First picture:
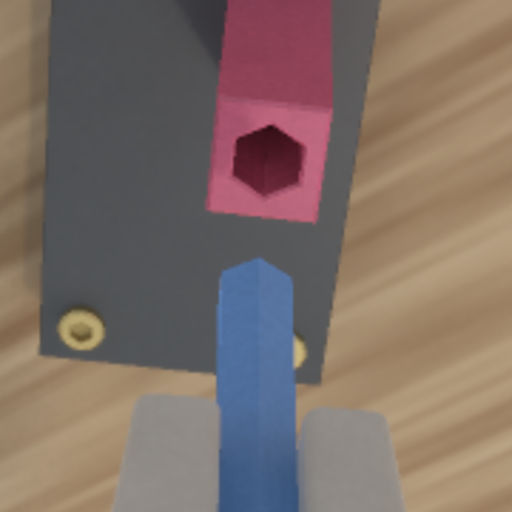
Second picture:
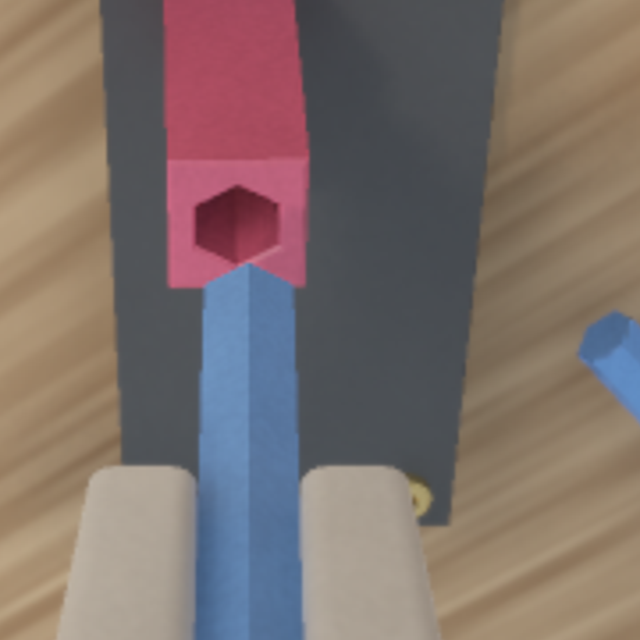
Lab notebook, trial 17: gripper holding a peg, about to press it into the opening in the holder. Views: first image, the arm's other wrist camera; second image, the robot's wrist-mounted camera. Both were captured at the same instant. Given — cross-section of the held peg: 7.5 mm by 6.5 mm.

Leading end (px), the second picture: (248, 304)
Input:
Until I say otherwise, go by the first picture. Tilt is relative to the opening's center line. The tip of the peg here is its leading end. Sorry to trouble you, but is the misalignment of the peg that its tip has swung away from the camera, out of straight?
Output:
No
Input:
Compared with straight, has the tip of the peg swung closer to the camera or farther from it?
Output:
closer
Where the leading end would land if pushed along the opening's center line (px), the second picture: (241, 175)
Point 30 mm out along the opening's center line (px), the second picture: (252, 479)
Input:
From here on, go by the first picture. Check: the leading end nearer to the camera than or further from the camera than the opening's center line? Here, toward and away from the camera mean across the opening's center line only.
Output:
Further
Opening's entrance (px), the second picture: (238, 227)
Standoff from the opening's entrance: 16.4 mm
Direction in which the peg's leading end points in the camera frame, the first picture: [0.00, -0.67, 0.74]
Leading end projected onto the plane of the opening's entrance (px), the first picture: (259, 207)
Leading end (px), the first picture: (254, 290)
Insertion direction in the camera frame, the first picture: [0.03, -0.62, 0.79]
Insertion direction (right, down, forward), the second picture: [-0.04, -0.72, 0.69]
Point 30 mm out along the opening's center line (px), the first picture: (259, 319)
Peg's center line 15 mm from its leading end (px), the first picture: (254, 388)
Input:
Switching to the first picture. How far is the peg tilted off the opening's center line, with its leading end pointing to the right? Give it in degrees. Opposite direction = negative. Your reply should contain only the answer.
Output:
-2
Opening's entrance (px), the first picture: (267, 162)
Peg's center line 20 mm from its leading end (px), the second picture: (248, 472)
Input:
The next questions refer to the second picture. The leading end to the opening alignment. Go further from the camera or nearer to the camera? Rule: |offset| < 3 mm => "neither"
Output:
Further
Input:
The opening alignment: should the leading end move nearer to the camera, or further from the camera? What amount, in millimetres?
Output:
4.9 mm further
